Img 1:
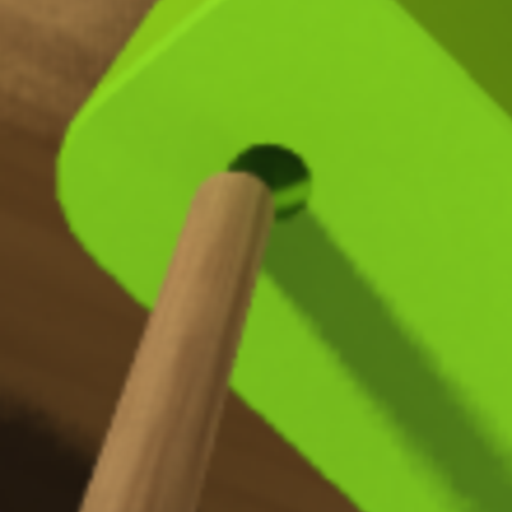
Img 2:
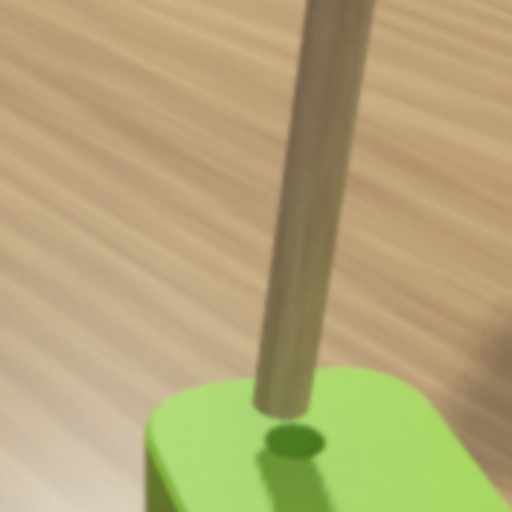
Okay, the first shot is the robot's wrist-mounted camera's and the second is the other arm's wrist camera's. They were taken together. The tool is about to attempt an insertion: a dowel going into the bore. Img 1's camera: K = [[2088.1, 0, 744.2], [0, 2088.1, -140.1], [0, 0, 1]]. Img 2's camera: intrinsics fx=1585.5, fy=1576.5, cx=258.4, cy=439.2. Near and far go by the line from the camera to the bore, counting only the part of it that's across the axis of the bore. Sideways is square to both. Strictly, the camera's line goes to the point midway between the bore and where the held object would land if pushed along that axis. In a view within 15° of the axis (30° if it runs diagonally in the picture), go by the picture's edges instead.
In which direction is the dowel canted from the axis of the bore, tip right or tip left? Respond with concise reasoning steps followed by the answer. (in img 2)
Tip at (280, 403)
30 mm back along its center line: (327, 88)
If it were straight, that would be at (299, 83)
The difference has a component of 28.5 px right
At about 12.83 px/mm, that's 28.5 / 12.83 = 2.2 mm
Its tail end leans asin(2.2 / 30) = 4° that way, so its tip points left
Final answer: left

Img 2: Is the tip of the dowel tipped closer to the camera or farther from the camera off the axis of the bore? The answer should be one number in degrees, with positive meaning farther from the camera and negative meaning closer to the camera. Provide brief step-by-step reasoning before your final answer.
If it were straight, the dowel would be seen about 57° from end-on
It's seen about 56° from end-on
Its tail end leans 57 - 56 = 1° closer to the camera, so its tip points farther from the camera
Final answer: 1

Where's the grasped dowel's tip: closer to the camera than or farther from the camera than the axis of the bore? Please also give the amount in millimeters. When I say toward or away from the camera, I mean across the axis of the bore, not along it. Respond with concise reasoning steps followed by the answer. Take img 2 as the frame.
Img 2: tip at (280, 403), bore at (295, 440)
Img 1: tip at (233, 208), bore at (269, 184)
Let g be the gap along the axis, d the offset away from img 2's camera, and s the offset to the right in img 2
s ≈ -1.5 mm
In img 2 it looks 3.2 mm out along the axis: 0.83 g + 0.56 d = 3.2
In img 1 it looks 2.3 mm out along the axis: 0.47 g - 0.62 d - 0.63 s = 2.3
Solving: g = 3.5 mm, d = 0.5 mm
Final answer: farther, 0.5 mm
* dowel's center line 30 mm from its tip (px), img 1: (150, 474)
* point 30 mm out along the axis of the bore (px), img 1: (154, 440)
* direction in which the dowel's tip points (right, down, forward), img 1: [-0.10, -0.28, 0.96]
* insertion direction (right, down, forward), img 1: [-0.02, -0.29, 0.96]
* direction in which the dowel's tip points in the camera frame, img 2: [-0.11, 0.81, 0.58]
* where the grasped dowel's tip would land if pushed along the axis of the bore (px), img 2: (278, 436)
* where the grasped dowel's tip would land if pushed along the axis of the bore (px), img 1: (245, 184)

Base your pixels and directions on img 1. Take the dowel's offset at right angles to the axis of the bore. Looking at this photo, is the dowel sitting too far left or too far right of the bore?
It's sitting too far left.

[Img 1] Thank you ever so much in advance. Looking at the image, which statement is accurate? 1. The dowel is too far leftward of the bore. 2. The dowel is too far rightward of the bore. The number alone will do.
1
